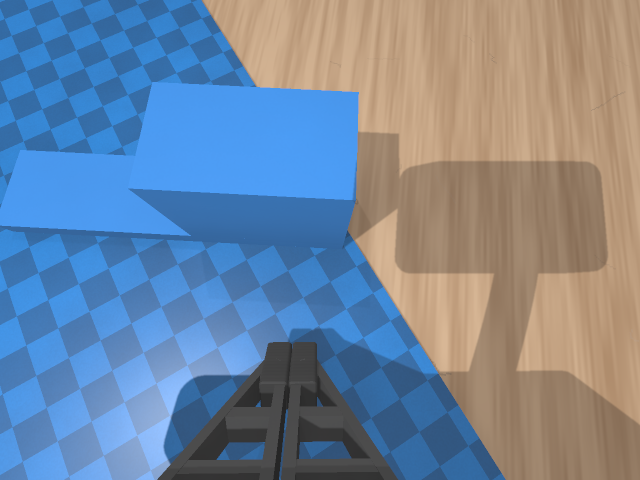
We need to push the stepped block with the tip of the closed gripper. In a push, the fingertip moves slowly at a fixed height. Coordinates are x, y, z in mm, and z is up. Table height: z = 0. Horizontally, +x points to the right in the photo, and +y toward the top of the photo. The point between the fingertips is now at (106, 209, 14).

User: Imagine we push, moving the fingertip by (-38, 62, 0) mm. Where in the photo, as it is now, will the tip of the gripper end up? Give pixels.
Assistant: (210, 205)

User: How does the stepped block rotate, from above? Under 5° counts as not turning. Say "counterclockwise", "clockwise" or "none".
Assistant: clockwise

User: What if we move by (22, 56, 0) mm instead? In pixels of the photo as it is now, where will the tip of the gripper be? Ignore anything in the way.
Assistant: (346, 219)
